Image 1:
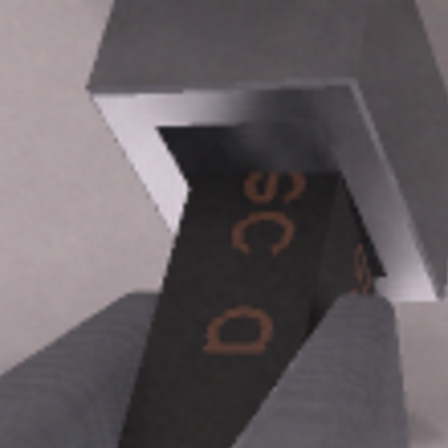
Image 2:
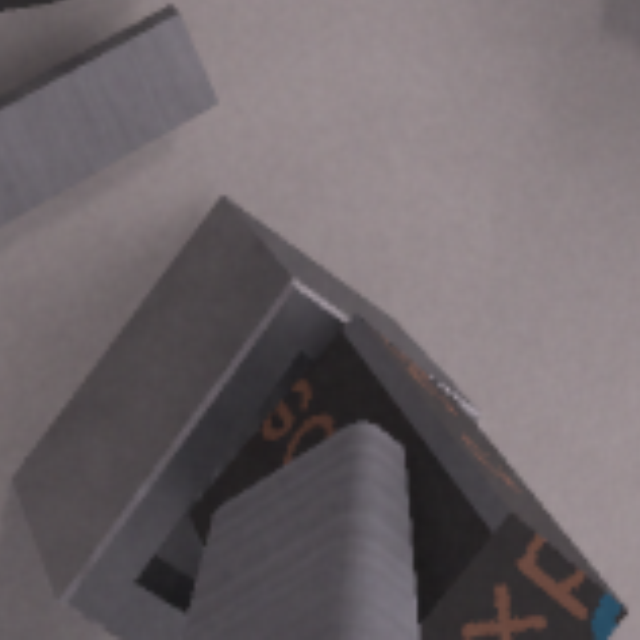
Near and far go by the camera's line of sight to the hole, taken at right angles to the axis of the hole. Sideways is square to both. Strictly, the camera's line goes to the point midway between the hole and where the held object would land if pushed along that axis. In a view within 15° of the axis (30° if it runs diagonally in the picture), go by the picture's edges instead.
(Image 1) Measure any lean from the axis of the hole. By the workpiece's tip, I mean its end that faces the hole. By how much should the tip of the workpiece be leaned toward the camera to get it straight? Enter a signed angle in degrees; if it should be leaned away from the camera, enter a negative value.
2°
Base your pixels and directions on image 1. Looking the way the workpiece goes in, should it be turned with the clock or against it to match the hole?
Against it
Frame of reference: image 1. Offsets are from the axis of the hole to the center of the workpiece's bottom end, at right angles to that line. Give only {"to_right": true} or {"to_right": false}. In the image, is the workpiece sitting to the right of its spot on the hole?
{"to_right": true}
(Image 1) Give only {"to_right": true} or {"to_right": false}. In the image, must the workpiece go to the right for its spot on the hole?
{"to_right": false}
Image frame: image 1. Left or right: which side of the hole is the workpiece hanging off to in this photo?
right
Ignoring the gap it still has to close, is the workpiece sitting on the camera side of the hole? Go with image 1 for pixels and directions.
No
